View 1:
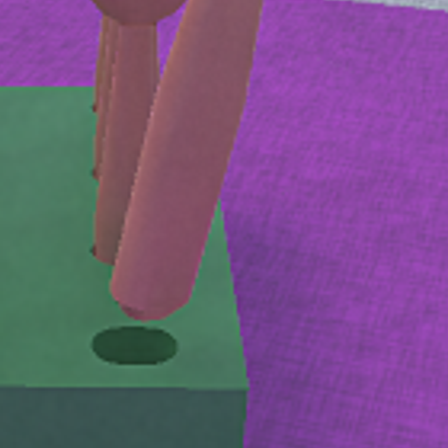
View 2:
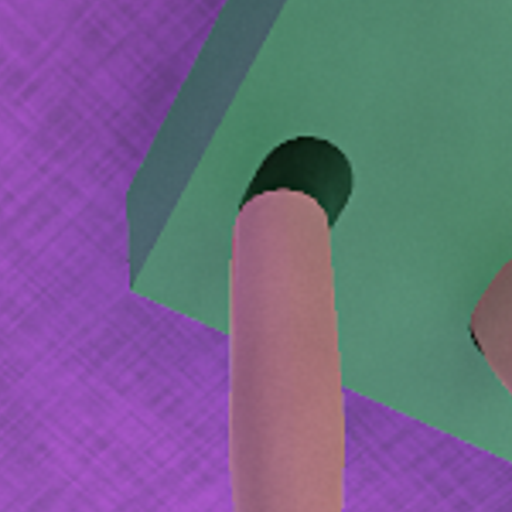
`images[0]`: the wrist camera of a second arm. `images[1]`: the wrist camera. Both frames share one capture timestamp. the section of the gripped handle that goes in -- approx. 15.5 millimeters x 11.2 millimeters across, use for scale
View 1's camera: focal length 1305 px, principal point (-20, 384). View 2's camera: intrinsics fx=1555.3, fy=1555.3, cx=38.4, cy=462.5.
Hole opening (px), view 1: (134, 345)
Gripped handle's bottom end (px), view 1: (145, 309)
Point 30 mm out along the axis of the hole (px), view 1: (139, 208)
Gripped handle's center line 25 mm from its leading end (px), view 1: (176, 192)
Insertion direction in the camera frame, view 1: [0.04, 0.79, 0.61]
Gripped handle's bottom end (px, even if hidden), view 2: (278, 229)
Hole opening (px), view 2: (295, 198)
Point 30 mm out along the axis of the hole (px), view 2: (325, 293)
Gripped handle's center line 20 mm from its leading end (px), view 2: (281, 321)
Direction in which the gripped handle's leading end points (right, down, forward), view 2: [0.10, -0.63, 0.77]
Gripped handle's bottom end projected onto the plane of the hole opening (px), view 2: (270, 201)
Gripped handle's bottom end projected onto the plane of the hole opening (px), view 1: (143, 353)
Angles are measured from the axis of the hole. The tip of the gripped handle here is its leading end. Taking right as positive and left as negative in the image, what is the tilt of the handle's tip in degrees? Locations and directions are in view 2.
7°
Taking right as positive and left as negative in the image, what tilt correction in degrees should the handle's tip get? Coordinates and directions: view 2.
-7°
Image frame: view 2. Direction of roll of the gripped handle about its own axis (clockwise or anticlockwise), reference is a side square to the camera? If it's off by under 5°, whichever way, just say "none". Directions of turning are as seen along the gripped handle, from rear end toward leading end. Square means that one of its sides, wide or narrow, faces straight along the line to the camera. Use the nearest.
Clockwise
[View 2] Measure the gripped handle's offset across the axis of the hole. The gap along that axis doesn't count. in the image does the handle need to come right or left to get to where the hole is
right
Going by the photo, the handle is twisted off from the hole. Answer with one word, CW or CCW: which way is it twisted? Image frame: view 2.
CCW
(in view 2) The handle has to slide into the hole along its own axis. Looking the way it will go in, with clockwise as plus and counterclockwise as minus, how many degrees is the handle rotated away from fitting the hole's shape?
-25°
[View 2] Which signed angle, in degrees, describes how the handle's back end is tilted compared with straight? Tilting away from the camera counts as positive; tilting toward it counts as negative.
+8°
